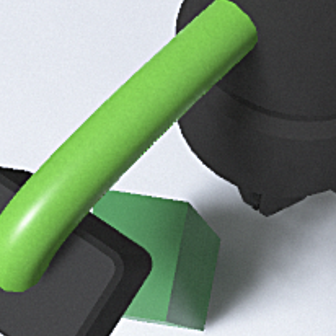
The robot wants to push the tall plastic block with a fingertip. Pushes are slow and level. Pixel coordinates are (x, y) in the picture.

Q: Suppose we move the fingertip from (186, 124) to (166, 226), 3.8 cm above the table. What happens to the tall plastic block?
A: It slides along with almost no turn.
